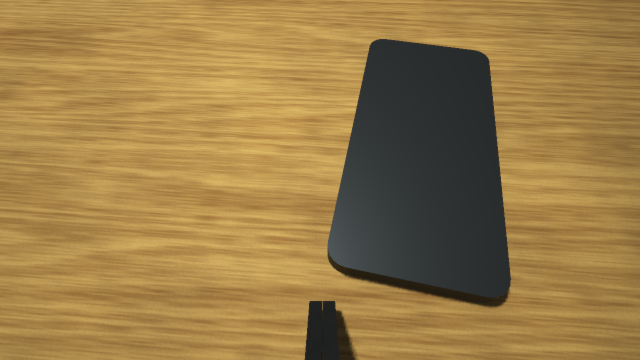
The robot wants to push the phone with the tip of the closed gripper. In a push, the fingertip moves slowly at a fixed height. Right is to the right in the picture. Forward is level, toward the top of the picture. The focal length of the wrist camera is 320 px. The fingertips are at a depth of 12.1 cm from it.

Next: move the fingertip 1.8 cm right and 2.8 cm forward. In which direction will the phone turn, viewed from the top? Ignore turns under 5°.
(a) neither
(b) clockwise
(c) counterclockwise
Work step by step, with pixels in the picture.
The push goes from (322, 311) to (363, 242).
In the picture, it goes mostly up.
The center of mass is at (421, 140).
The push's line passes through the center of mass.
Pushing up, through the center of mass, slides it with almost no turn.
Answer: a

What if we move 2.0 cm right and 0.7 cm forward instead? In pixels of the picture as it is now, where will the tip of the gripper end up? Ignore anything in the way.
(373, 292)

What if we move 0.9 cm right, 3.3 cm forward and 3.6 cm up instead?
(348, 189)

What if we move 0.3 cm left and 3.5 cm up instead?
(311, 289)
